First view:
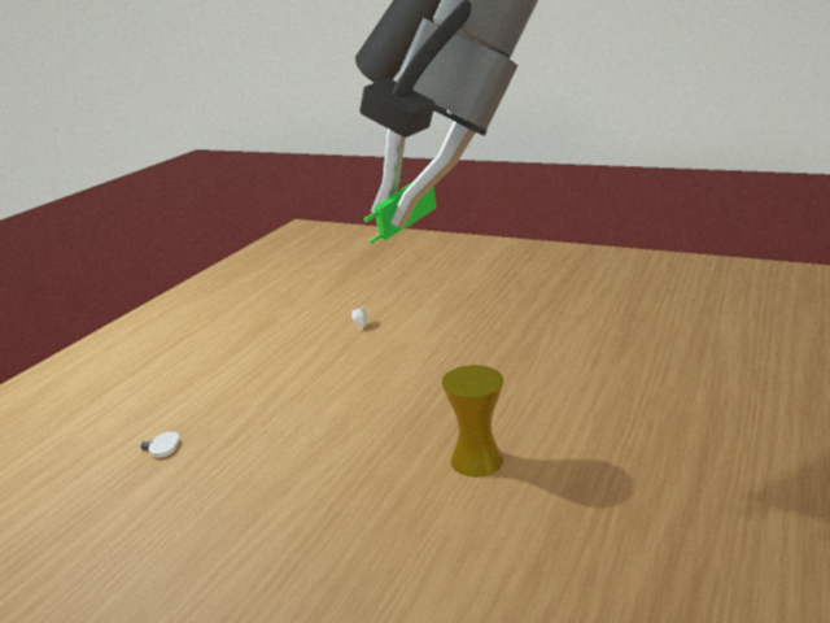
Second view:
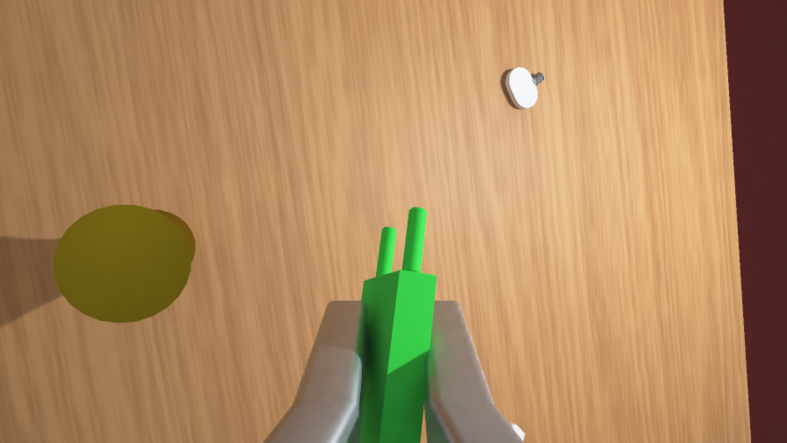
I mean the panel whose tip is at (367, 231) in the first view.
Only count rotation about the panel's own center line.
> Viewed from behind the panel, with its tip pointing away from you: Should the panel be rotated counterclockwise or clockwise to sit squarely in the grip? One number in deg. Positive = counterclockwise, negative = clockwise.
16
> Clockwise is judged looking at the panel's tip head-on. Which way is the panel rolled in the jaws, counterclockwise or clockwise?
counterclockwise
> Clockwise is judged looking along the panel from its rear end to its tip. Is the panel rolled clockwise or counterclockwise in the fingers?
clockwise
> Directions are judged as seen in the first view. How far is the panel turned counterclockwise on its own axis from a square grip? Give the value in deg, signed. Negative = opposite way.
16
